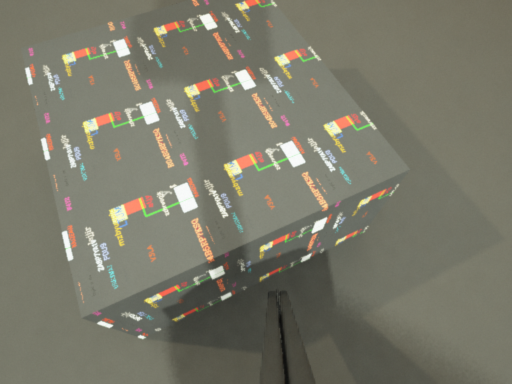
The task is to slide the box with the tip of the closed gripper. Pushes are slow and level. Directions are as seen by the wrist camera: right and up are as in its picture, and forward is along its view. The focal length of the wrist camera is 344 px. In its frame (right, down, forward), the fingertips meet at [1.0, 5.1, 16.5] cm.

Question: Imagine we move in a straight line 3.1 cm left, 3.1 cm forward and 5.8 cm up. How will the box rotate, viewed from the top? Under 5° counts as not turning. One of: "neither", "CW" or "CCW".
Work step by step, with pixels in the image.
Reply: The push goes from [277, 299] to [219, 180].
In the image, it goes mostly up.
The center of mass is at [203, 146].
The push's line passes through the center of mass.
Pushing up, through the center of mass, slides it with almost no turn.
Answer: neither

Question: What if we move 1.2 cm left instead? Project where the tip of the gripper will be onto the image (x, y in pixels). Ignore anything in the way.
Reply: [252, 299]

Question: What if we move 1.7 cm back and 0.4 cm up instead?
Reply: [279, 301]

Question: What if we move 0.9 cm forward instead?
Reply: [276, 293]

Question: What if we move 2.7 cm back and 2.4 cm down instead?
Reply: [281, 379]

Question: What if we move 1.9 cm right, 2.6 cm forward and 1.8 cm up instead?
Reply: [308, 251]
